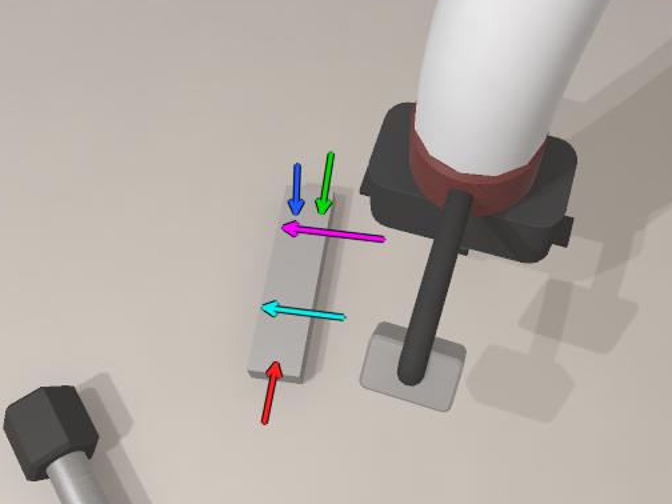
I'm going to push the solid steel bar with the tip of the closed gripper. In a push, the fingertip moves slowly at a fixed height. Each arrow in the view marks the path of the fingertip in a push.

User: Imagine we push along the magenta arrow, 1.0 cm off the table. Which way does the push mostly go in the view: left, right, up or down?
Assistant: left

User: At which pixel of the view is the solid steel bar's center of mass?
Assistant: [294, 281]

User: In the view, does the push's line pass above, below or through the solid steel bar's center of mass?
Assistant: Above it

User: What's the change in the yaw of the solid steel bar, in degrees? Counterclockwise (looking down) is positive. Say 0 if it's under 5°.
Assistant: 30
